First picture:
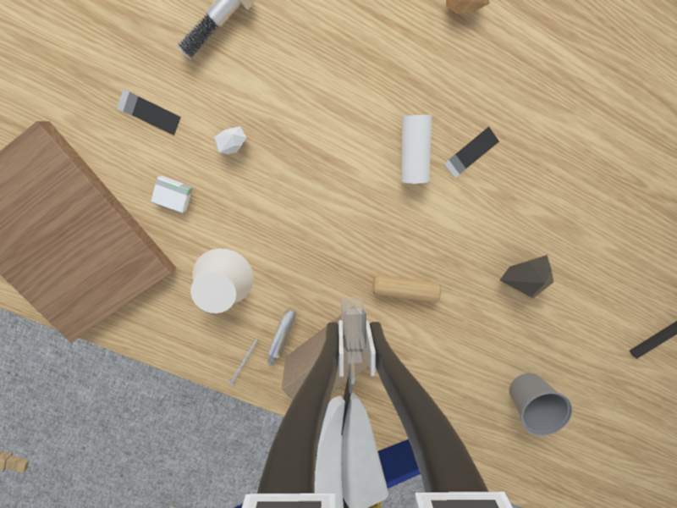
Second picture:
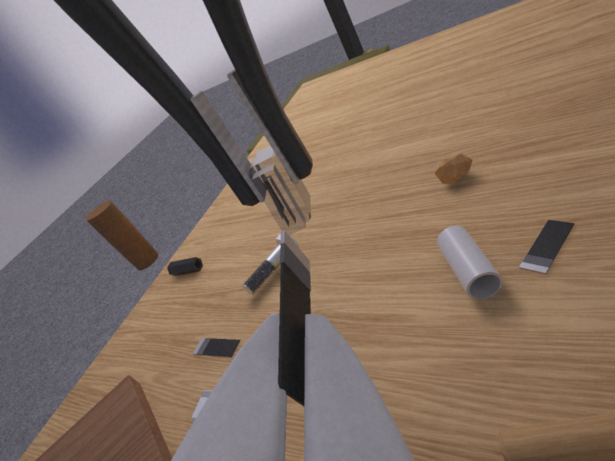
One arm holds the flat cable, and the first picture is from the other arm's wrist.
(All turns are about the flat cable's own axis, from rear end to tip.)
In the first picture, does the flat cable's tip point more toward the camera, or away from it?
toward
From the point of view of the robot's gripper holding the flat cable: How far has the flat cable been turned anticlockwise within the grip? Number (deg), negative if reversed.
27
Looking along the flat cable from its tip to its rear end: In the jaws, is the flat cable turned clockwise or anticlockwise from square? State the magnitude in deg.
27 deg clockwise
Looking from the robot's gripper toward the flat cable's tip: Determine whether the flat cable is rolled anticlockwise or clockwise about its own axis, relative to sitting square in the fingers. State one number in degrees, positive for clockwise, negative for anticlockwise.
-27
